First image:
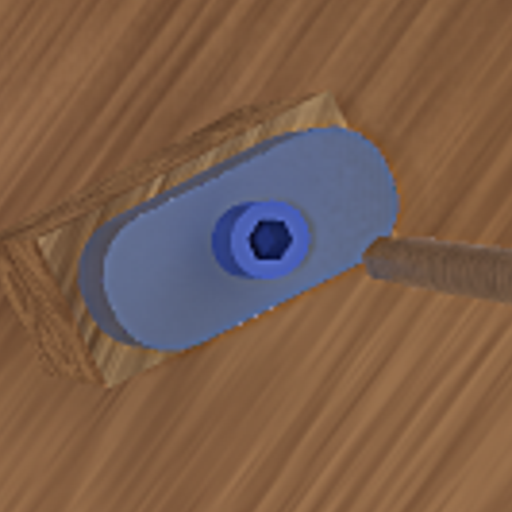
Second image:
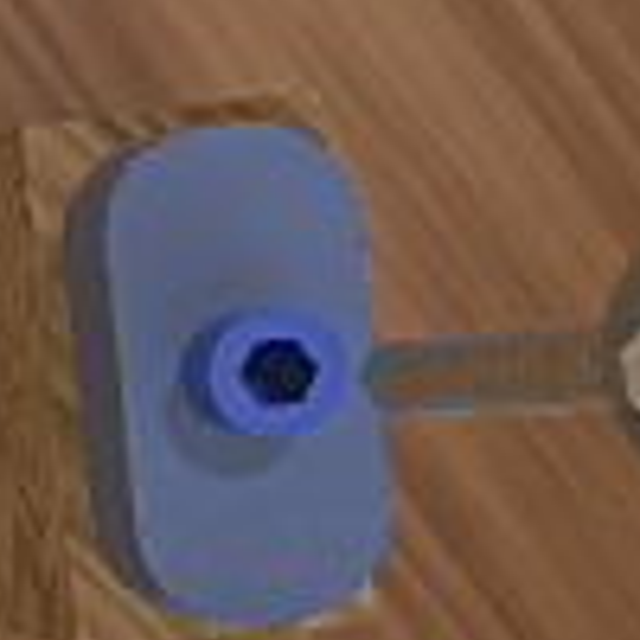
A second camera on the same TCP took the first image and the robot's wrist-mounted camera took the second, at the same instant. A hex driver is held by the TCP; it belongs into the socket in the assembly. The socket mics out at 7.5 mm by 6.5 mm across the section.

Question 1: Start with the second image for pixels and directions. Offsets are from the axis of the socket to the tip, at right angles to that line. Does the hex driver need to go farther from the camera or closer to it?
Farther from the camera, by 3.3 mm.
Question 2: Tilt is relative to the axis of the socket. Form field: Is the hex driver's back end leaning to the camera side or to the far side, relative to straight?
The back end leans 3.2° to the camera side.
